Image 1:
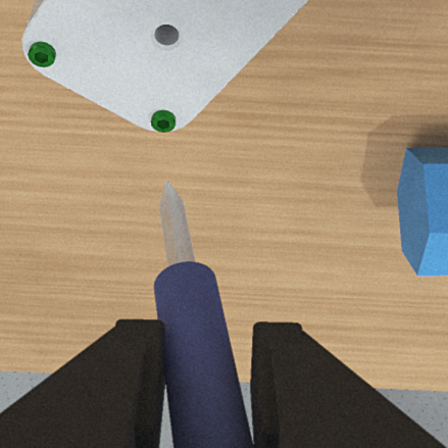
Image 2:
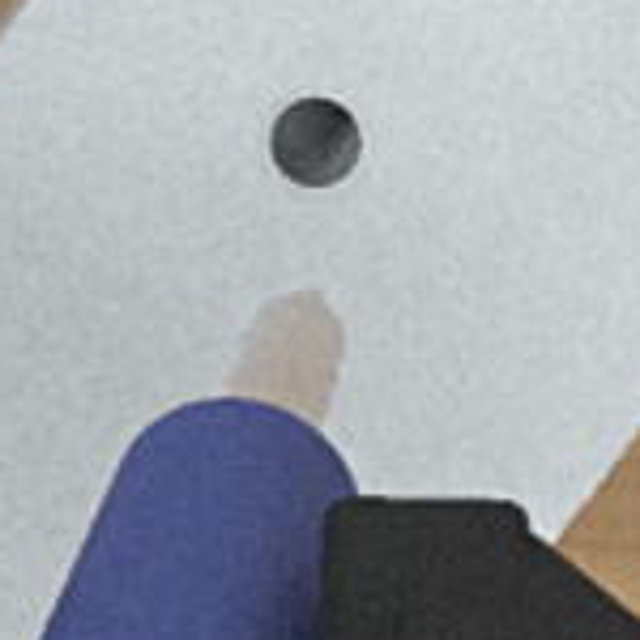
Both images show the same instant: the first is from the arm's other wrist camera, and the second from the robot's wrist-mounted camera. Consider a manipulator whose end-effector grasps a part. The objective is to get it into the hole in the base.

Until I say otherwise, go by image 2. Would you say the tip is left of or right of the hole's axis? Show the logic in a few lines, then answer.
Tip at (313, 292), hole at (316, 144)
Gap along the axis ≈ 41.1 mm
Pushed straight in, it lands at (274, 145)
Its miss has a component of 42.2 px left
Scale that way ≈ 18.07 px/mm
Offset = 42.2 / 18.07 = 2.3 mm
So: Left

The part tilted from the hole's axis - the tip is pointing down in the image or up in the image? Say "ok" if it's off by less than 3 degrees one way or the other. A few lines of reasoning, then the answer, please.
Tip at (313, 292)
30 mm back along its center line: (205, 608)
If it were straight, that would be at (363, 483)
The difference has a component of 132.0 px down in the image
At about 31.45 px/mm, that's 132.0 / 31.45 = 4.2 mm
Its tail end leans asin(4.2 / 30) = 8° that way, so its tip points up in the image
So: Up

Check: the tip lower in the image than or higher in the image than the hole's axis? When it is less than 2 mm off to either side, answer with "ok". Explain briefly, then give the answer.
Tip at (313, 292), hole at (316, 144)
Gap along the axis ≈ 41.1 mm
Pushed straight in, it lands at (274, 145)
Its miss has a component of 0.6 px down in the image
Scale that way ≈ 17.92 px/mm
Offset = 0.6 / 17.92 = 0.0 mm
So: ok

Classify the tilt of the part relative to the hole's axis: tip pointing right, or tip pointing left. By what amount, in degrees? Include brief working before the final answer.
Tip at (313, 292)
30 mm back along its center line: (205, 608)
If it were straight, that would be at (363, 483)
The difference has a component of 156.9 px left
At about 31.95 px/mm, that's 156.9 / 31.95 = 4.9 mm
Its tail end leans asin(4.9 / 30) = 9° that way, so its tip points right
So: 9 degrees right

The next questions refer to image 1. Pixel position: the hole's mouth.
(166, 37)

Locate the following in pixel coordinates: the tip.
(167, 182)

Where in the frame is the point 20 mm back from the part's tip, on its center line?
(182, 268)

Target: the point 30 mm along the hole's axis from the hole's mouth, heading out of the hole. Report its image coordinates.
(157, 136)

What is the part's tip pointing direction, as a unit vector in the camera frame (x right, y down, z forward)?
[-0.14, -0.60, 0.79]

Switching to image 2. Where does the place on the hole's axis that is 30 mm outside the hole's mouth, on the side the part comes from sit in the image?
(352, 243)

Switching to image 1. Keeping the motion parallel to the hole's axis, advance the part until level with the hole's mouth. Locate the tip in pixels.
(177, 36)
